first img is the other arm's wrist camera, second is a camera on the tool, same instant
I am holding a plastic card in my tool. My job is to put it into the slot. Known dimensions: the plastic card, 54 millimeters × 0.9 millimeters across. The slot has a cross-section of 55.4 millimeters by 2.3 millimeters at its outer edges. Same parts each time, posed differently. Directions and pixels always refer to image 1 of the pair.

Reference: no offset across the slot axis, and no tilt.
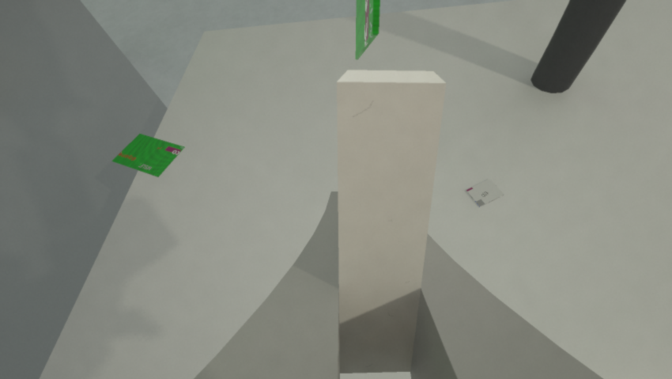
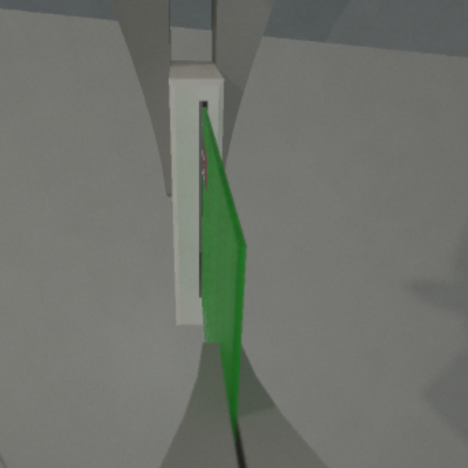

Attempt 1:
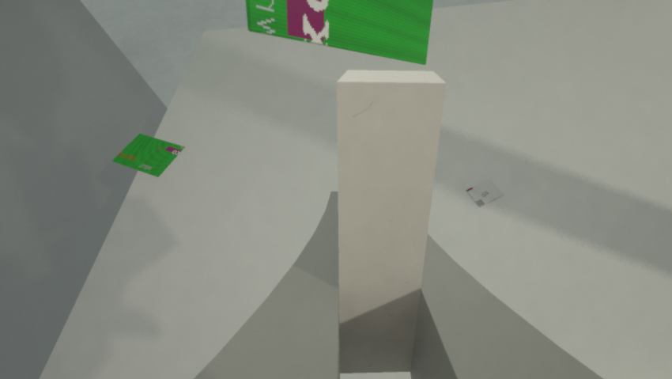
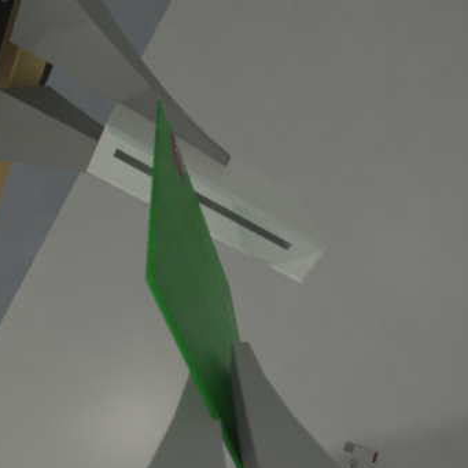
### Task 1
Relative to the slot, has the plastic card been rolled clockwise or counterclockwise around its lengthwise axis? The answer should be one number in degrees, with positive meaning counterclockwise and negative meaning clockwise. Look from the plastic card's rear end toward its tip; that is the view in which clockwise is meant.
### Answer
-41
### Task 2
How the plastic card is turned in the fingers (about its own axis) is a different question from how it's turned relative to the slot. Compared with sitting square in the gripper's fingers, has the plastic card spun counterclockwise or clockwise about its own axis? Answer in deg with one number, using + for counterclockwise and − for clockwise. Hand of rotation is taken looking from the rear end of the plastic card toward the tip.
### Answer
20
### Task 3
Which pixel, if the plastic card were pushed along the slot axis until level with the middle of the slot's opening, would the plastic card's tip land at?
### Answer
[365, 73]

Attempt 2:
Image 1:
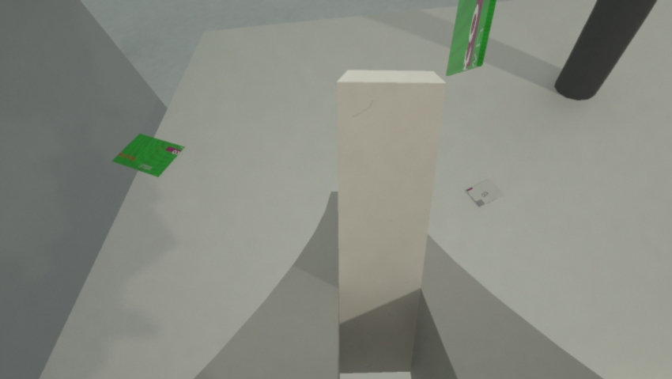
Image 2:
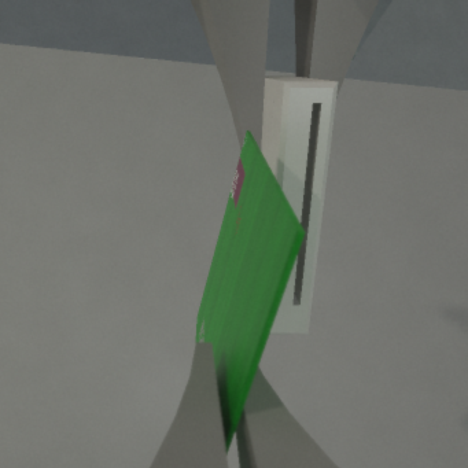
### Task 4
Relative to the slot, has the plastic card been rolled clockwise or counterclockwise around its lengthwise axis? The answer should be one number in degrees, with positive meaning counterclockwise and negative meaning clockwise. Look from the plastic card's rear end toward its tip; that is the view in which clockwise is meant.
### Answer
-14
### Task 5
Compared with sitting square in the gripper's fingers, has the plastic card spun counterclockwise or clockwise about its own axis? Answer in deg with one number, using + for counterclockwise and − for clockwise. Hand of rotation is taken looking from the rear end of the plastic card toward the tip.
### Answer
-14
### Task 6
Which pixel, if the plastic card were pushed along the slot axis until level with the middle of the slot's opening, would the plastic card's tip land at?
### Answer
[457, 75]
